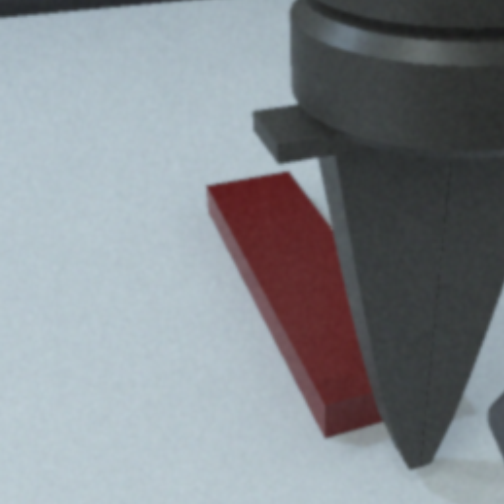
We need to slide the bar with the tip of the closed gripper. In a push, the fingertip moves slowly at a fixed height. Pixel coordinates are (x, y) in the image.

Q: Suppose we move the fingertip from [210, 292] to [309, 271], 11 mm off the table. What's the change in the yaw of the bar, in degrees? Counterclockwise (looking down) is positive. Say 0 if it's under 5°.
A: 0

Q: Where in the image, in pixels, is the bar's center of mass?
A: [303, 278]

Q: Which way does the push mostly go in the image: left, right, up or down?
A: right
